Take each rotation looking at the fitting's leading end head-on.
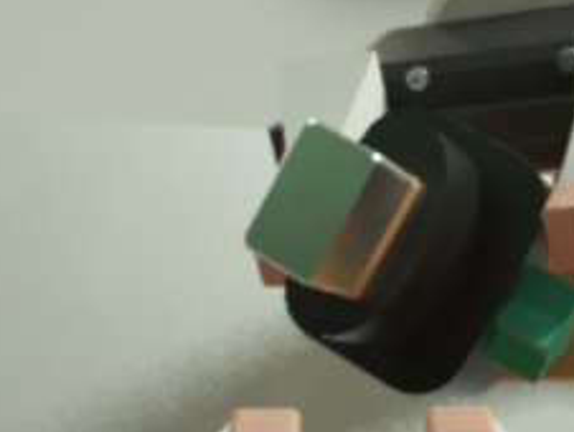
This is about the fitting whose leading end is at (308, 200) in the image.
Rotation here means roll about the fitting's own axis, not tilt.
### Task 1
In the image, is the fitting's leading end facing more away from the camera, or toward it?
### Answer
Toward

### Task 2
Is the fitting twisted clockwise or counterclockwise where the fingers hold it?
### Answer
Clockwise

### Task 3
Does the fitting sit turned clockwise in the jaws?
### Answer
Yes
